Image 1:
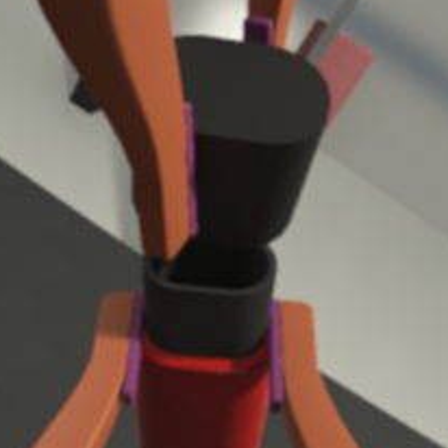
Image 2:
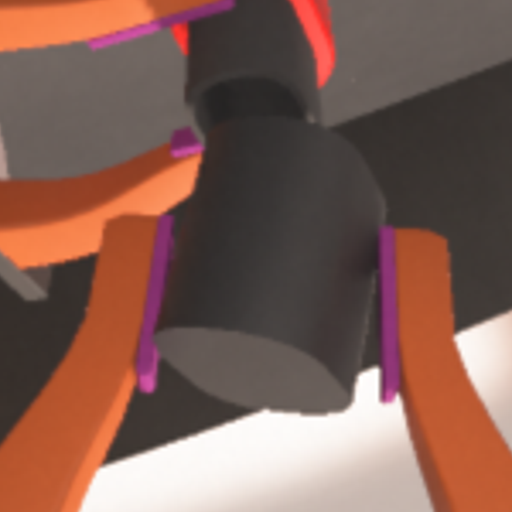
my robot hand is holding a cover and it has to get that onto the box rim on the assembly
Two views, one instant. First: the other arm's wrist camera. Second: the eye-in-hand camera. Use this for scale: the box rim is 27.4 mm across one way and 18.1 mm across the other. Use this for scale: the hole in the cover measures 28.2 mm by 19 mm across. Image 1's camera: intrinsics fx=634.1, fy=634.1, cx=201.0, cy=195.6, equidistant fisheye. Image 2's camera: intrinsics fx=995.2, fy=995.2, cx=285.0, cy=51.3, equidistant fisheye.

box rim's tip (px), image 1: [209, 260]
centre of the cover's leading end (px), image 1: [213, 195]
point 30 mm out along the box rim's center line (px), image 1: [217, 133]
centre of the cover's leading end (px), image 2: [298, 177]
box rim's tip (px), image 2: [256, 131]
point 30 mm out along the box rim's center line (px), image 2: [262, 295]
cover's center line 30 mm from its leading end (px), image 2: [255, 371]
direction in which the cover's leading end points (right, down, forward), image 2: [0.19, -0.79, 0.59]
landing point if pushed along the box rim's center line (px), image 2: [293, 119]
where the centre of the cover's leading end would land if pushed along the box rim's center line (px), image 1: [210, 239]
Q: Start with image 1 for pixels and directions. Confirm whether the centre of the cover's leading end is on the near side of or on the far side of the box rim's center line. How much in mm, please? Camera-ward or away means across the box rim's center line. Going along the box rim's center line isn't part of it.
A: far side, 6.2 mm
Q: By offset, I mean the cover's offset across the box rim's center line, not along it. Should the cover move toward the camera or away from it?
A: toward
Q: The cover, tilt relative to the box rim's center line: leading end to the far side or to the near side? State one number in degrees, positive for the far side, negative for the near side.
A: 17
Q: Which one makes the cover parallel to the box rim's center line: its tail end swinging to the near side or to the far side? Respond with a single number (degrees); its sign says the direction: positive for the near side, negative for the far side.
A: -17
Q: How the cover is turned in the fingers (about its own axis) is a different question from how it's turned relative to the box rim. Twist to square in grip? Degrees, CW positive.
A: +22°
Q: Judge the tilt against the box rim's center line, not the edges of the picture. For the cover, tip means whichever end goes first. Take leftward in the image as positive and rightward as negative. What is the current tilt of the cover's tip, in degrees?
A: 4°
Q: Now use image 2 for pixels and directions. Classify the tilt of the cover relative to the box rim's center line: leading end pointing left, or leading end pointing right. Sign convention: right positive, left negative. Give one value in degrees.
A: 14
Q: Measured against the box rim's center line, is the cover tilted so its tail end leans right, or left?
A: left
